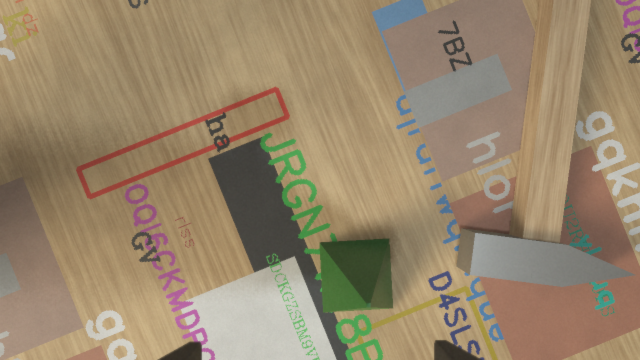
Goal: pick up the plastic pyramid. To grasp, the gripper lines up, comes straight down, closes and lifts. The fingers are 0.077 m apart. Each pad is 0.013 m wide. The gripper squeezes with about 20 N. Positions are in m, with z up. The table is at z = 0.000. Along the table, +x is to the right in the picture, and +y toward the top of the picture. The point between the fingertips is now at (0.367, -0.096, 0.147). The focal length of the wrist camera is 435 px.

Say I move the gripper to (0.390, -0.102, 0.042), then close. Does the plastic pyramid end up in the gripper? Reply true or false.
true

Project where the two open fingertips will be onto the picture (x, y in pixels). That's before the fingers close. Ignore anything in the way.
(290, 294) and (424, 293)

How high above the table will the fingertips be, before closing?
0.042 m

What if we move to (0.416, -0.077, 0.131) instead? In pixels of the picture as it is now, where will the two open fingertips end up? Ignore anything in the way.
(347, 289) and (555, 288)

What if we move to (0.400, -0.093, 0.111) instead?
(306, 317) and (491, 316)

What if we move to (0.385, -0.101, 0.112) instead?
(269, 338) and (456, 337)

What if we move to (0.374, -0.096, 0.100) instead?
(246, 315) and (421, 314)
